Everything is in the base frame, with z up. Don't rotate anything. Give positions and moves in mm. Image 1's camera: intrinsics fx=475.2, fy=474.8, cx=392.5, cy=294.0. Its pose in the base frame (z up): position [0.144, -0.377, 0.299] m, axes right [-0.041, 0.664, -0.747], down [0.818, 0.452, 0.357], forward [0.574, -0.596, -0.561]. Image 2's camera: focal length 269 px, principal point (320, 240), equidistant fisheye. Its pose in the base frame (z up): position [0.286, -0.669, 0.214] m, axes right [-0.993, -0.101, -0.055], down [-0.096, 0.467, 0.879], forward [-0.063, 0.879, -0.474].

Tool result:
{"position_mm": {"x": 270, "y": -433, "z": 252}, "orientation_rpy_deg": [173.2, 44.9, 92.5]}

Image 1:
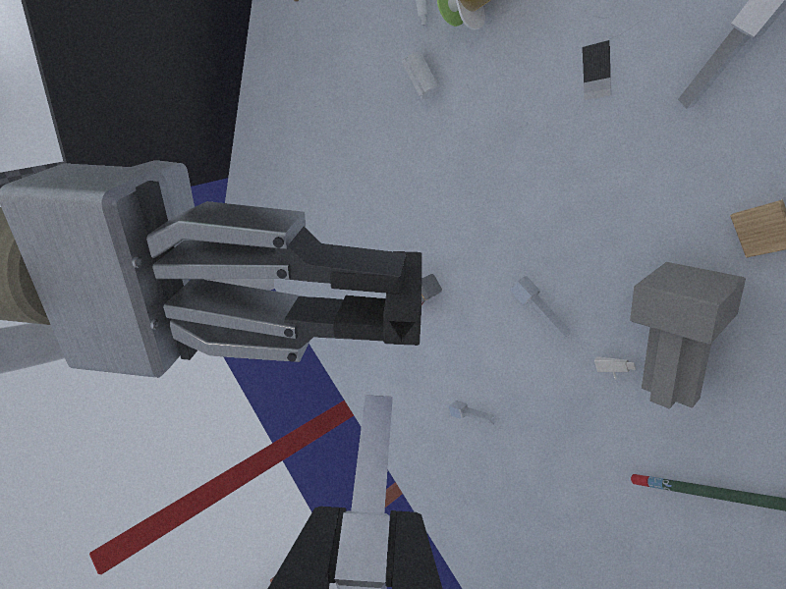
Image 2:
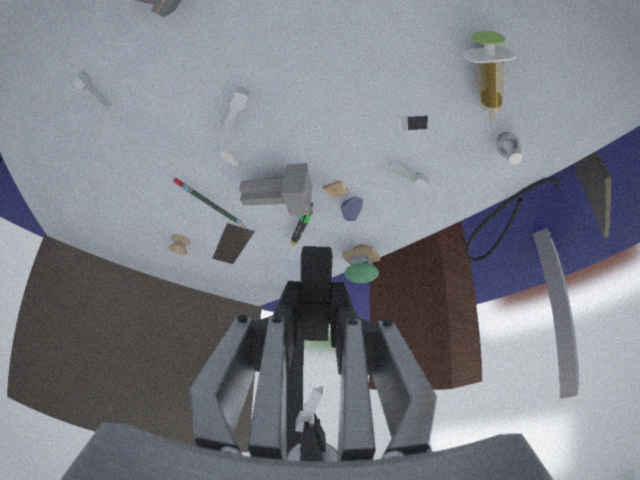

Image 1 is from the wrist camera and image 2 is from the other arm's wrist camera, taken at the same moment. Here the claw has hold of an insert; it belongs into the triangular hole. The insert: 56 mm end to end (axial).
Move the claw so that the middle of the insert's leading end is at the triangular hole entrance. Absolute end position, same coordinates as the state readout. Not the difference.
{"x": 279, "y": -463, "z": 213}
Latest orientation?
[173.2, 44.9, 92.5]
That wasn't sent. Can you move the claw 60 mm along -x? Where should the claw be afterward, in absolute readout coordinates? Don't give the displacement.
{"x": 210, "y": -433, "z": 252}
